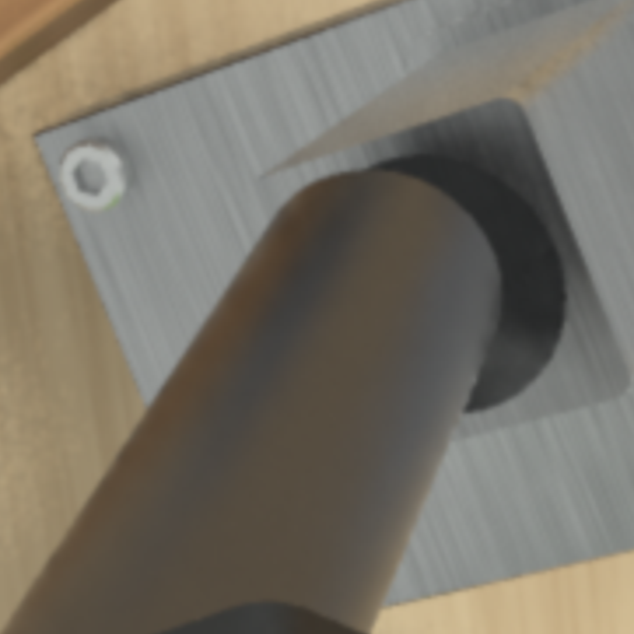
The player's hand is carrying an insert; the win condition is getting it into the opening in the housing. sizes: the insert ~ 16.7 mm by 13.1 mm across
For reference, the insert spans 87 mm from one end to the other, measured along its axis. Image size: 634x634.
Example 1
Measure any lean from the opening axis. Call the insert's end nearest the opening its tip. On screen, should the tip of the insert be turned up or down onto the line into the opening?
down

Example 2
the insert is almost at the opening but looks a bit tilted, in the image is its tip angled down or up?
its tip is angled up.

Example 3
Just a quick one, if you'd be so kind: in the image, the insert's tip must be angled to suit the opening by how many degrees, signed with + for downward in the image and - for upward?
+5.9°

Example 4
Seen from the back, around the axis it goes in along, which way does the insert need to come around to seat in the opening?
Clockwise

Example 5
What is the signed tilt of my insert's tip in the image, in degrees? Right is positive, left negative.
-7.4°

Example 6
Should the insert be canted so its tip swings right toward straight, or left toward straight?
Right

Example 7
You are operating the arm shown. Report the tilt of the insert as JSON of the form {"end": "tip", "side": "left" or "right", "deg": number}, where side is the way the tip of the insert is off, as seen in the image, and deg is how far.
{"end": "tip", "side": "left", "deg": 7.4}

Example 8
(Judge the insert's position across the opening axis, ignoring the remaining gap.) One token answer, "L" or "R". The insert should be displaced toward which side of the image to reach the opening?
R

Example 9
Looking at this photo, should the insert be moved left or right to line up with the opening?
It should be moved right.

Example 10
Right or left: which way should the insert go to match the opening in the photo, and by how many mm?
Right, 1.4 mm

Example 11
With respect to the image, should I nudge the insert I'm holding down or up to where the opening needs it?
down
